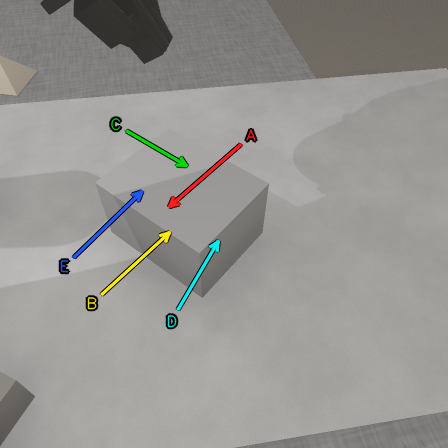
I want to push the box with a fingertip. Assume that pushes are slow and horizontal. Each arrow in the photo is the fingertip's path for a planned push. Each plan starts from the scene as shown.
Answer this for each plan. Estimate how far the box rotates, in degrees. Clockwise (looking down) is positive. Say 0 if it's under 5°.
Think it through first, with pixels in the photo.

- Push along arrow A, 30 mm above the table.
Center of mass: [184, 209]
Path: [240, 144] to [169, 206]
Looking along the push, its line passes 8 mm right of the center of mass.
Pushing on the right turns it counterclockwise.
Answer: -57

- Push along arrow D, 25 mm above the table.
Center of mass: [184, 209]
Path: [178, 308] to [217, 241]
Looking along the push, its line passes 33 mm right of the center of mass.
Pushing on the right turns it counterclockwise.
Answer: -26
